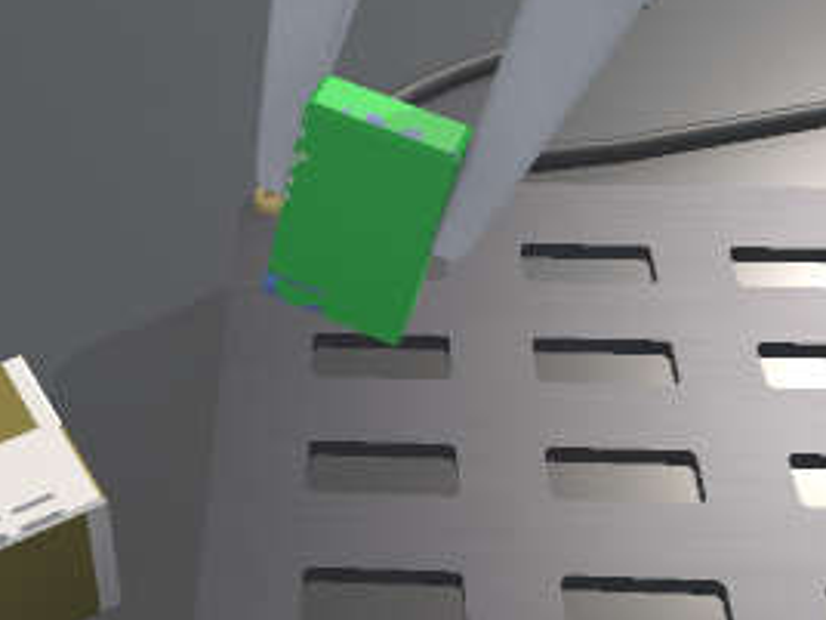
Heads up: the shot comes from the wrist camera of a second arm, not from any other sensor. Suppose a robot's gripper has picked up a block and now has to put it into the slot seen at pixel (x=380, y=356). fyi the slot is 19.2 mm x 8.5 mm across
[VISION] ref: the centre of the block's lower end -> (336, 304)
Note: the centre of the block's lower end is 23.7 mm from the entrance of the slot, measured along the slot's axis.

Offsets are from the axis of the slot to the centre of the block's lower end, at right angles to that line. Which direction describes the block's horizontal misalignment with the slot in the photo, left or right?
Left
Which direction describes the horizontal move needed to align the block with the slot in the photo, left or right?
Right
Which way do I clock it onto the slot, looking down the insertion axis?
Counterclockwise
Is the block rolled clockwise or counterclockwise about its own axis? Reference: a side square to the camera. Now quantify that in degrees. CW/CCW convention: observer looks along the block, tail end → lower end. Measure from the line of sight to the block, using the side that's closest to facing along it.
clockwise, 8 deg
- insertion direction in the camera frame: [0.04, 0.79, 0.61]
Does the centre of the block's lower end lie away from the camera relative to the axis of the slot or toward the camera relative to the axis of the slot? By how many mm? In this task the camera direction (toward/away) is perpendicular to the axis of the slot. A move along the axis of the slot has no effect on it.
toward, 14.9 mm
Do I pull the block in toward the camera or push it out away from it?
Push it out away from the camera, 14.9 mm.
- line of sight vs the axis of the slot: 45 deg
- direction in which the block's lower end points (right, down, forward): [-0.15, 0.75, 0.65]
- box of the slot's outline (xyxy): [310, 332, 452, 380]
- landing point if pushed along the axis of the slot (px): (336, 436)
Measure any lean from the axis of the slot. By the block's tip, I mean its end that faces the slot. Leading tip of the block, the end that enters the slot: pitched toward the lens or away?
Away
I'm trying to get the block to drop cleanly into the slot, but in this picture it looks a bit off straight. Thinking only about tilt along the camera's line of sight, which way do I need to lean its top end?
Away from the camera
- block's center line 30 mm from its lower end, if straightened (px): (337, 105)
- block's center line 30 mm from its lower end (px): (389, 117)
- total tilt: 11 deg
